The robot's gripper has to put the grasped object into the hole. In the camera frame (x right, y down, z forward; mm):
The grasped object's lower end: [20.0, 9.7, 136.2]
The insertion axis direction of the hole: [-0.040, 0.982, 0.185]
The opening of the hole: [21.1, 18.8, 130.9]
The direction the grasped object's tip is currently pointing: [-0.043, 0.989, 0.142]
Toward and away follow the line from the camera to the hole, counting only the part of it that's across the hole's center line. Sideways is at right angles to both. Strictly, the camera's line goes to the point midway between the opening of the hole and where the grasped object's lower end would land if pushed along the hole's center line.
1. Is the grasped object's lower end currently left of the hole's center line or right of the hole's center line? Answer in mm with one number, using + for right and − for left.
-3
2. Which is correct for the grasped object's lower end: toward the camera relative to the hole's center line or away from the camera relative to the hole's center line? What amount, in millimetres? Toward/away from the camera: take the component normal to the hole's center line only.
away, 7 mm
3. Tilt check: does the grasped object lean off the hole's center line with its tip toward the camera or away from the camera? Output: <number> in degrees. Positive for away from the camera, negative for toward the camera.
-3
